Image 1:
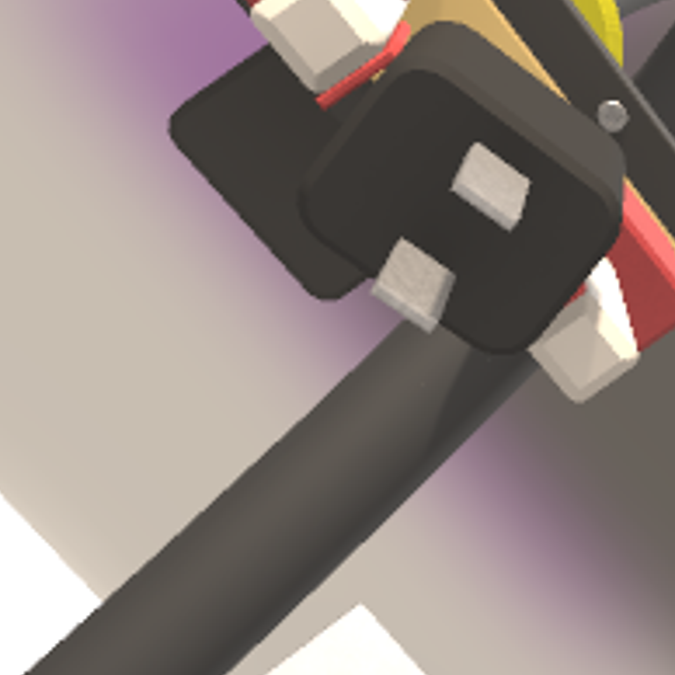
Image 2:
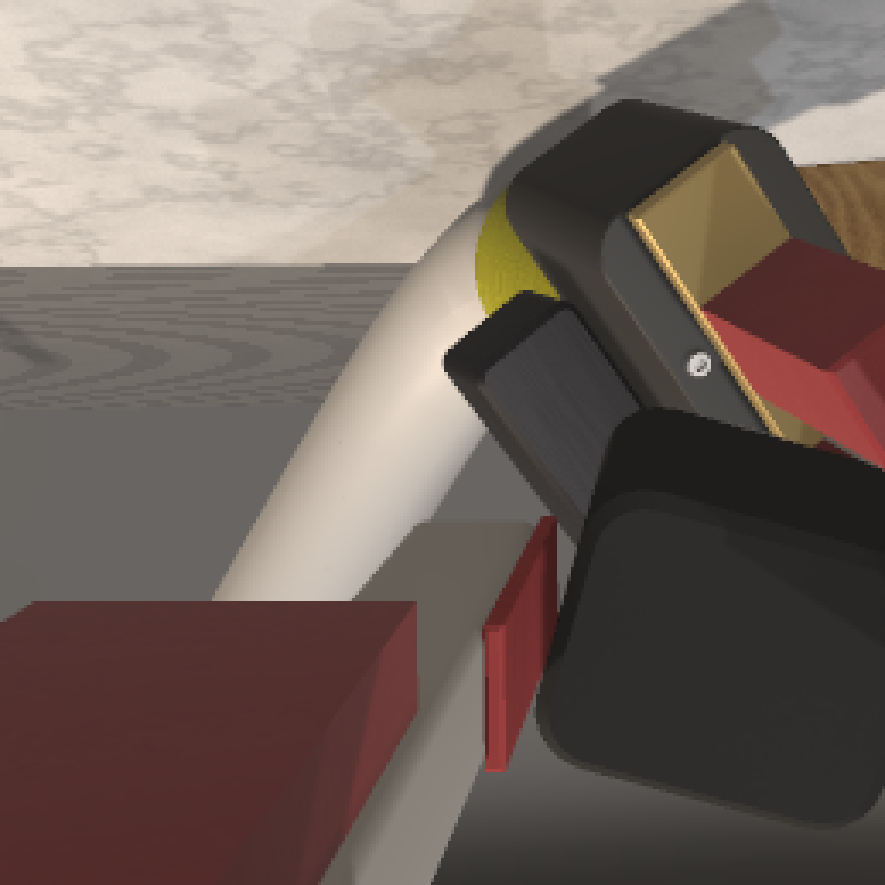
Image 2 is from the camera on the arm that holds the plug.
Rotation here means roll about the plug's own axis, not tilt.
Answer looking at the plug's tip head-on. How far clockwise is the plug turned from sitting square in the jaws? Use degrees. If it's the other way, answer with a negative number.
-16
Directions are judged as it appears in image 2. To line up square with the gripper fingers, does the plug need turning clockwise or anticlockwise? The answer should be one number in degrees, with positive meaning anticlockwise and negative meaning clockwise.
16
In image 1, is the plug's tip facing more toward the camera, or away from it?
Toward
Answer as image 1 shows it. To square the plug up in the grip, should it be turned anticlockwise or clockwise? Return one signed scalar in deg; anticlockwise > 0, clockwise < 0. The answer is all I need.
-16
